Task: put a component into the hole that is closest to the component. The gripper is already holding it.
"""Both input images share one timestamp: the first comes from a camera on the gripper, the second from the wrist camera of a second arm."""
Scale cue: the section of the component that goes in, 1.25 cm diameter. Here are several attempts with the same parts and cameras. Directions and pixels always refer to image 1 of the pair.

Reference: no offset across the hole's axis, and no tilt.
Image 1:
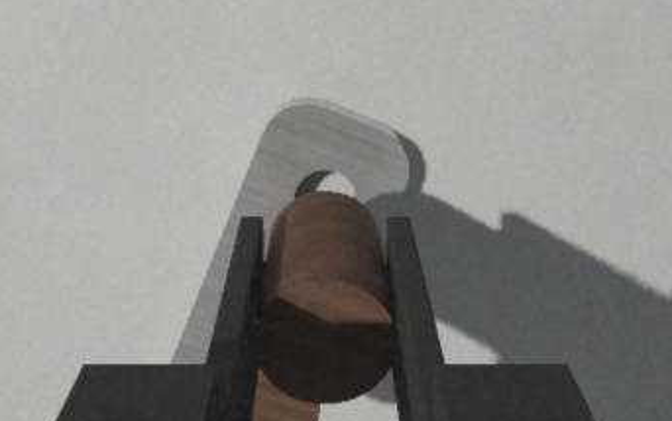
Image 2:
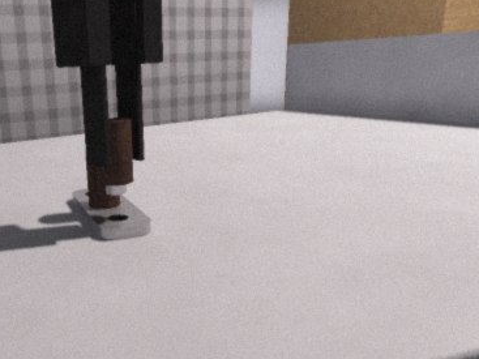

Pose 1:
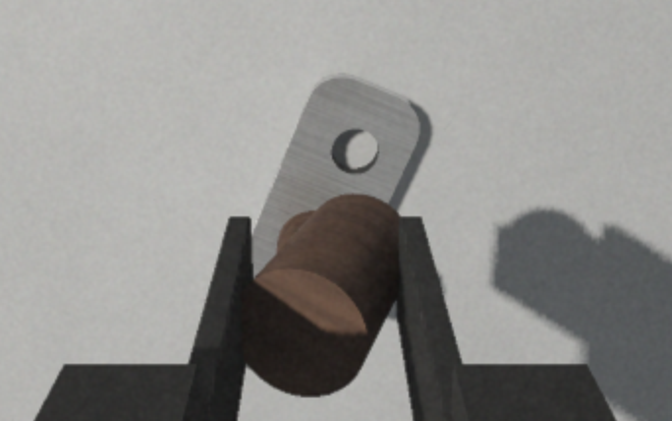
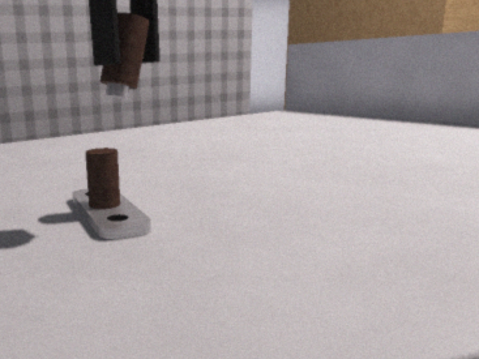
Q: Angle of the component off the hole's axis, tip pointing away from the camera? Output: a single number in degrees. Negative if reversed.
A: 3

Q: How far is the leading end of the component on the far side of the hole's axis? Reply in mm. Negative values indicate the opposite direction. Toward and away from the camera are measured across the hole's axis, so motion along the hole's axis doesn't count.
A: -4.3

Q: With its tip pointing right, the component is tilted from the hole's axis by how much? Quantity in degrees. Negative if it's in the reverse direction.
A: 16

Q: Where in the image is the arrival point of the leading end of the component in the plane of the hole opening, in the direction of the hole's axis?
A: (354, 136)

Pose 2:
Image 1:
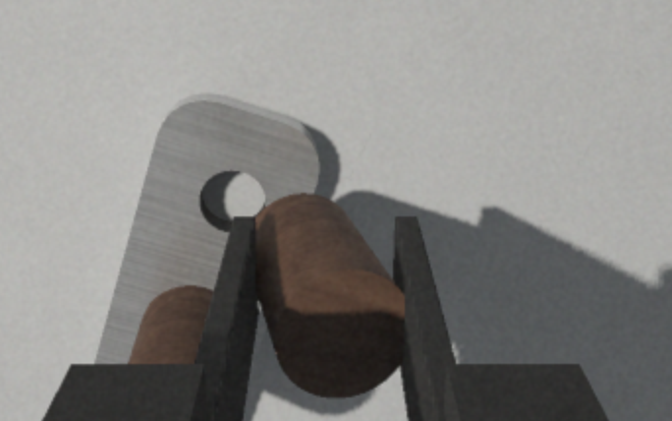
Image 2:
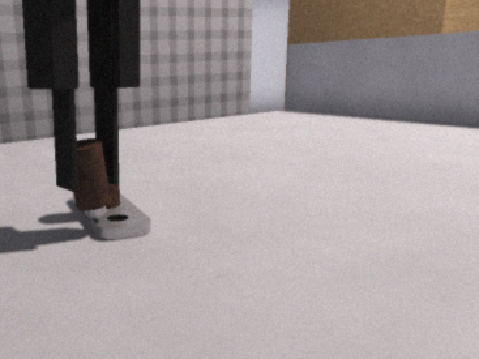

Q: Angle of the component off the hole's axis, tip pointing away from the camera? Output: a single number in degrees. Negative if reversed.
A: 3

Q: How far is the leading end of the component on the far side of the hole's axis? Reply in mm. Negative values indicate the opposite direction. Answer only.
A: 4.1

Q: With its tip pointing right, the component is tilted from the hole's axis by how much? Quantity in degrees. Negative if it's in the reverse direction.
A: -9

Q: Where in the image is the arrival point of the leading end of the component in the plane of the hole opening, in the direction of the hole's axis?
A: (294, 224)

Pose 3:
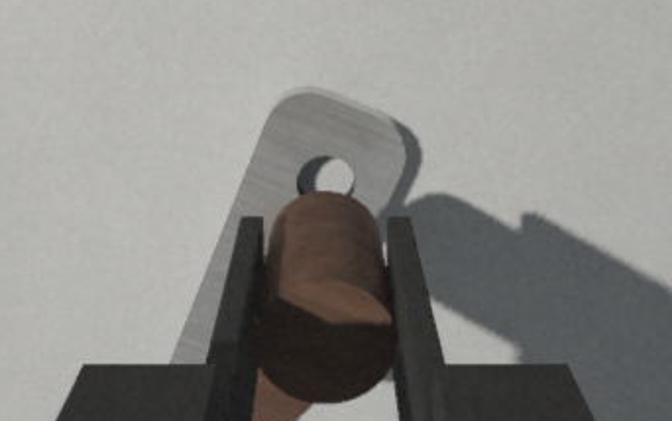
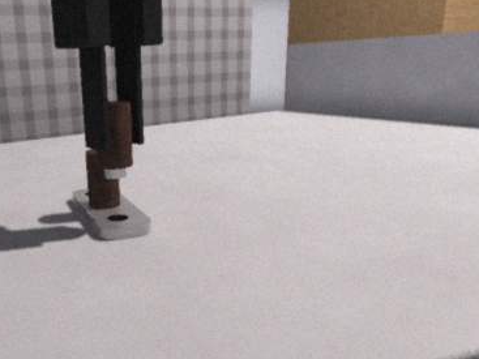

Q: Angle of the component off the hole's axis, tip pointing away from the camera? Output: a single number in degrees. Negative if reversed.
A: 0

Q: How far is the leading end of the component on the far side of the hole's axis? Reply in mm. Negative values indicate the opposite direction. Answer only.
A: 0.0

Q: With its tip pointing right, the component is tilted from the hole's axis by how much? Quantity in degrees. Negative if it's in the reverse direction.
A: 0

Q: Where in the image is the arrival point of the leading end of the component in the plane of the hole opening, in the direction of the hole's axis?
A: (325, 183)
